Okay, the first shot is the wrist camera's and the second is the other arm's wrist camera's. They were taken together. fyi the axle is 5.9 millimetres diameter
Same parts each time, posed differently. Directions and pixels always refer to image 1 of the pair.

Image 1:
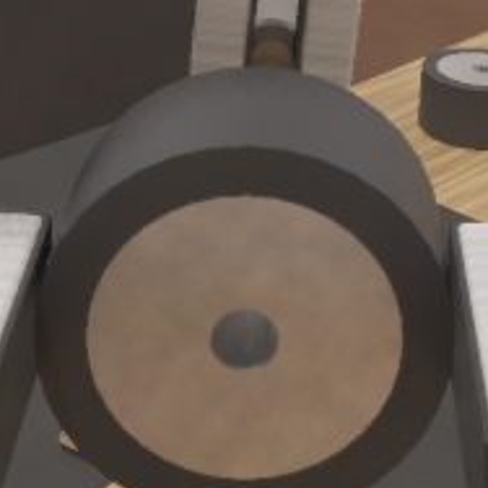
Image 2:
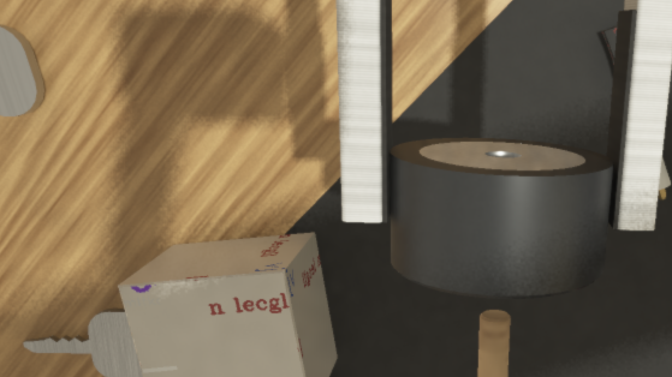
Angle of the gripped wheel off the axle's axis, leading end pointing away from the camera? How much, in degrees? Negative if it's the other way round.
0
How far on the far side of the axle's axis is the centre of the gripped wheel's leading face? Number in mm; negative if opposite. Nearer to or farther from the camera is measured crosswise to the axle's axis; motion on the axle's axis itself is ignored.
0
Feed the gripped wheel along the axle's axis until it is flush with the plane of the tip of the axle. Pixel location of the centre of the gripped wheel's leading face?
(258, 195)
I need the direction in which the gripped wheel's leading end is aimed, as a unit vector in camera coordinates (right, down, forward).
[-0.02, -0.25, 0.97]

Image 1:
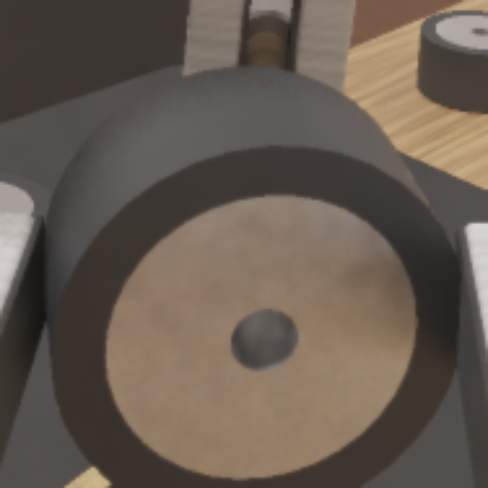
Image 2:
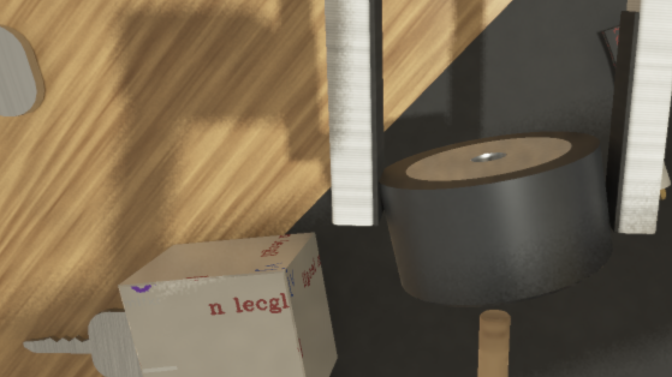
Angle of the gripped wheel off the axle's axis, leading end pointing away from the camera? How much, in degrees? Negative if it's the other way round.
3
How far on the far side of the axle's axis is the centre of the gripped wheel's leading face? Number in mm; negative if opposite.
-1
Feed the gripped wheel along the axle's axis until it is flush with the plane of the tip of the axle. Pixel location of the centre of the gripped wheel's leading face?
(236, 192)
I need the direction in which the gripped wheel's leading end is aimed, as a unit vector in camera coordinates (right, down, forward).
[-0.23, -0.25, 0.94]

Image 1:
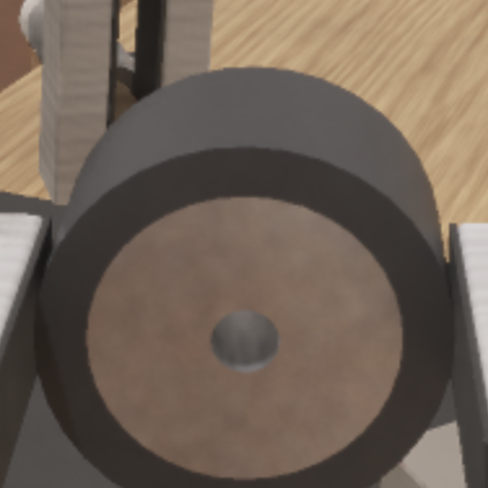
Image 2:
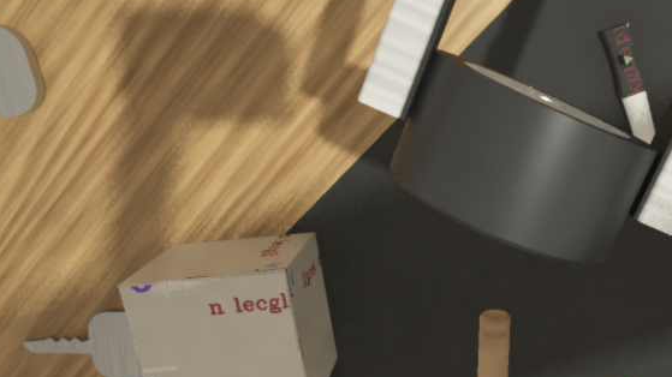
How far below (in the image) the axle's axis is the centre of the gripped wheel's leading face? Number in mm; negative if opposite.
-9
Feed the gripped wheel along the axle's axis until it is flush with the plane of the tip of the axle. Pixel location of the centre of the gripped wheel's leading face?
(194, 155)
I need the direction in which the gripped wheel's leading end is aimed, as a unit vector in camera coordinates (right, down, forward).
[-0.03, -0.25, 0.97]

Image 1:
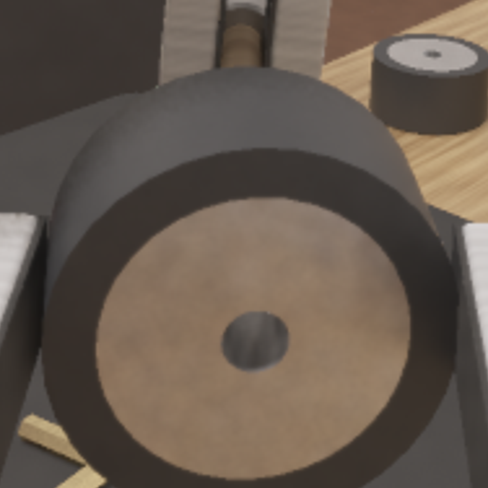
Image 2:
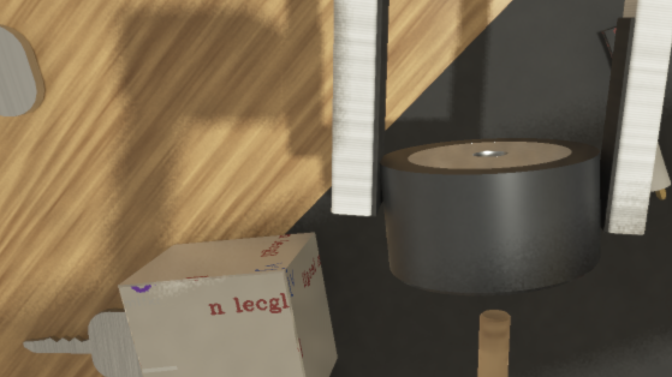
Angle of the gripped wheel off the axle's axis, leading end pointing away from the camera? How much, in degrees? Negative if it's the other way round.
0
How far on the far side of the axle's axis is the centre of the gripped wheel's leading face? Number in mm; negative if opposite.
2
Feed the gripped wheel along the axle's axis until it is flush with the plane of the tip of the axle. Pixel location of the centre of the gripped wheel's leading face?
(238, 195)
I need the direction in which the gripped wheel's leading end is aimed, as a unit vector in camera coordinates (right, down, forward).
[-0.16, -0.26, 0.95]
